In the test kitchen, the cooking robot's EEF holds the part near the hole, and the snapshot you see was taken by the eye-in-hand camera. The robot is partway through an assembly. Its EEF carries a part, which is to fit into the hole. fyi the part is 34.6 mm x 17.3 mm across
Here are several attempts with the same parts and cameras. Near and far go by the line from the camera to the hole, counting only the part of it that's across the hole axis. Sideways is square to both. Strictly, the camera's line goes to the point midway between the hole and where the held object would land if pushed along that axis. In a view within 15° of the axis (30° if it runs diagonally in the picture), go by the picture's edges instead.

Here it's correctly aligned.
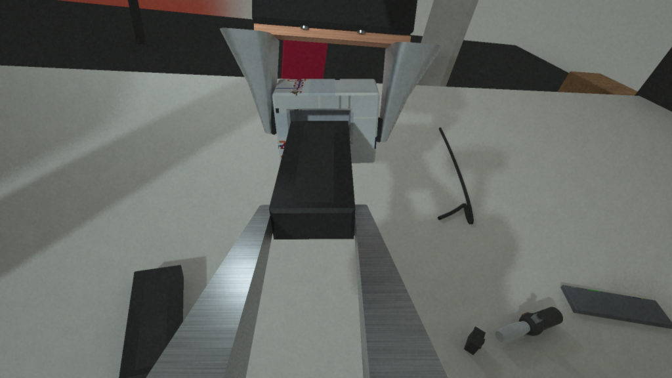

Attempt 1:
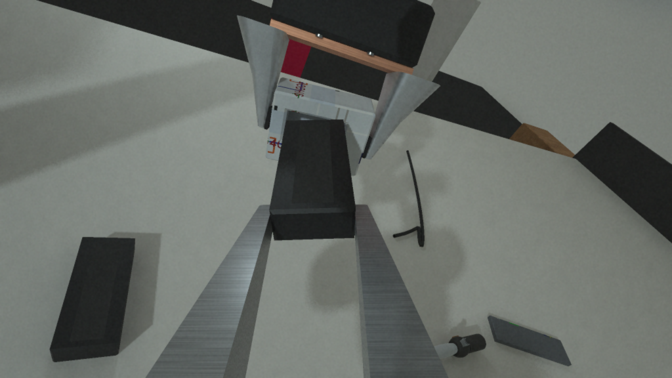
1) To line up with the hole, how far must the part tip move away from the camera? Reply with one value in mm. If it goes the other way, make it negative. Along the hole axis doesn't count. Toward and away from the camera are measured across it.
7

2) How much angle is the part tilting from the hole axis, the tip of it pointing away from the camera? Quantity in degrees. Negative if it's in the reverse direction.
-0.2

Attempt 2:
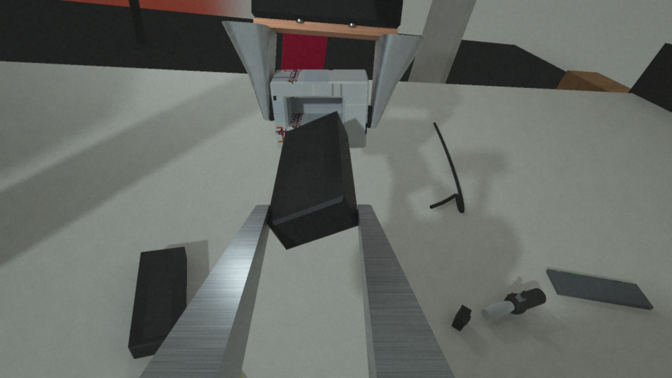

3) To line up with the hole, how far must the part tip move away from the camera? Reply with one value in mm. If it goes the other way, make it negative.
0

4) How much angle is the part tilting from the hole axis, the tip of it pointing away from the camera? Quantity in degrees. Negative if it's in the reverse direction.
0.1

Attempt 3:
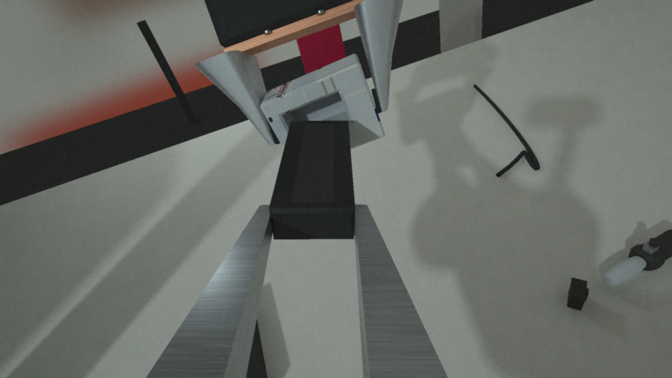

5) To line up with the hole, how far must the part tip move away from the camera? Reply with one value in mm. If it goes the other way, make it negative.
-6

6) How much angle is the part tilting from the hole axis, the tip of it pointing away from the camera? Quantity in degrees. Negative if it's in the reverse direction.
-2.5

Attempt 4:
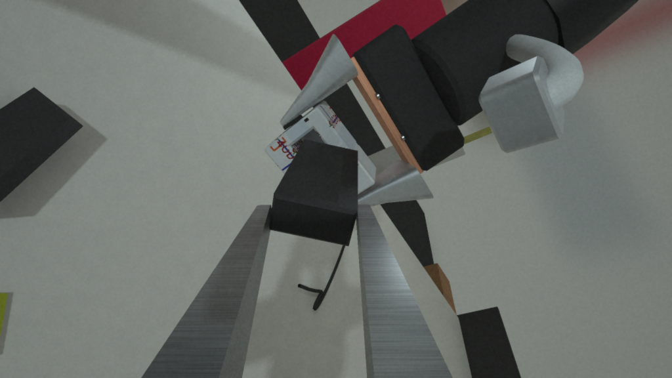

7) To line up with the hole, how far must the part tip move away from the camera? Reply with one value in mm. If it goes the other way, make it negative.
11

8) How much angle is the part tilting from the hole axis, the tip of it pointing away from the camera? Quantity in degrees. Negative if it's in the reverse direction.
3.8

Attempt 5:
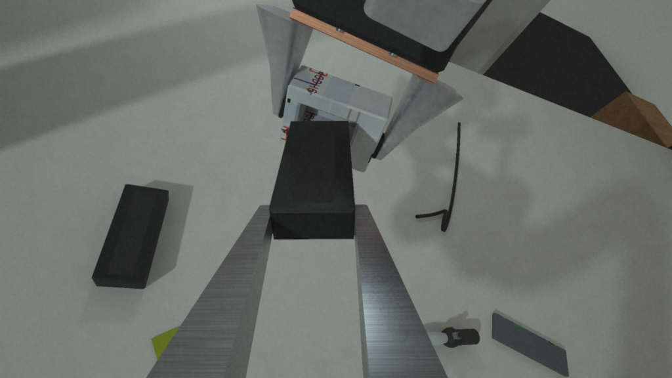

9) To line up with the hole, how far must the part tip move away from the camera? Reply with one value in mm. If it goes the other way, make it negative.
6

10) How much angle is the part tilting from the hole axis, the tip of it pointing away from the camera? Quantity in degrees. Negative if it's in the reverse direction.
14.6

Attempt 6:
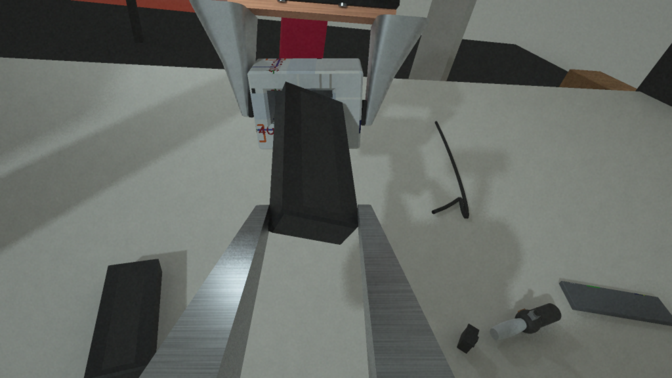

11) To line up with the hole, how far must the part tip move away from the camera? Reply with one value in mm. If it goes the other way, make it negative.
7

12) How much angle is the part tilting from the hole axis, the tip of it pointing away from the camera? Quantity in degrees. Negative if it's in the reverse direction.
-14.6

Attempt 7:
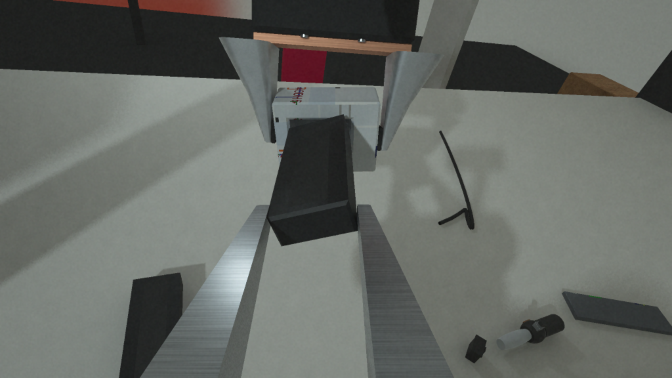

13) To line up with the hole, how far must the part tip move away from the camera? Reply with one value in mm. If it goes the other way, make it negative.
4

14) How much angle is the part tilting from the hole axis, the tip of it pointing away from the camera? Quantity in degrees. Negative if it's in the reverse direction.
0.0
